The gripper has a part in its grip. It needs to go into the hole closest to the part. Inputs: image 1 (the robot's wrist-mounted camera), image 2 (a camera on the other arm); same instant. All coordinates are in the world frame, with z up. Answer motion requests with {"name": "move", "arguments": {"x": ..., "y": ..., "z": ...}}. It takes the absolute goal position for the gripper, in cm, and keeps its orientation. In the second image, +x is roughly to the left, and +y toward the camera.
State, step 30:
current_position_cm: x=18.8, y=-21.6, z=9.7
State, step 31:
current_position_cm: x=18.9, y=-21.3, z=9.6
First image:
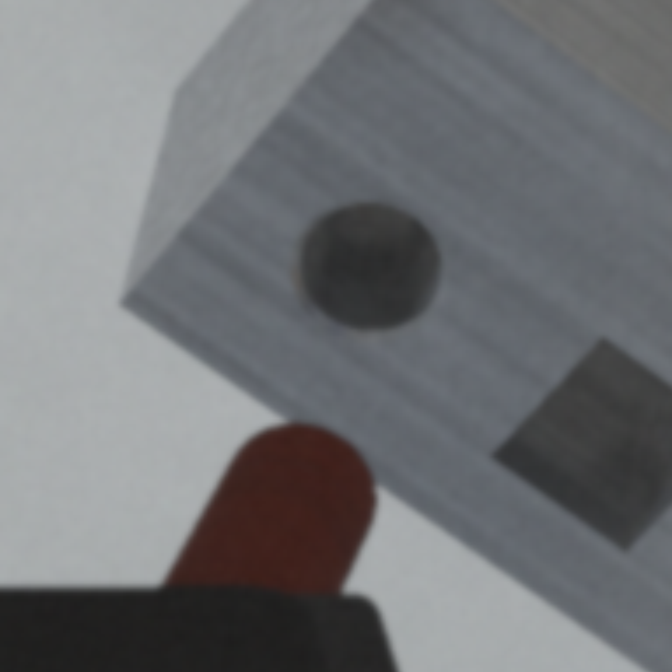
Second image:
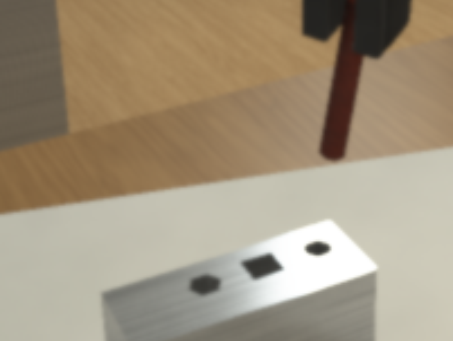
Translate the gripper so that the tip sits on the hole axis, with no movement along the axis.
{"name": "move", "arguments": {"x": 19.3, "y": -21.3, "z": 9.6}}
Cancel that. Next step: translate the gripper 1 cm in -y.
{"name": "move", "arguments": {"x": 18.9, "y": -22.3, "z": 9.6}}
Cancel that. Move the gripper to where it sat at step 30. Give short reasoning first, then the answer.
Now at x=18.9, y=-21.3, z=9.6
Move by x=-0.1, y=-0.3, z=0.1
x: 18.9 - 0.1 = 18.8
y: -21.3 - 0.3 = -21.6
z: 9.6 + 0.1 = 9.7
=> {"name": "move", "arguments": {"x": 18.8, "y": -21.6, "z": 9.7}}
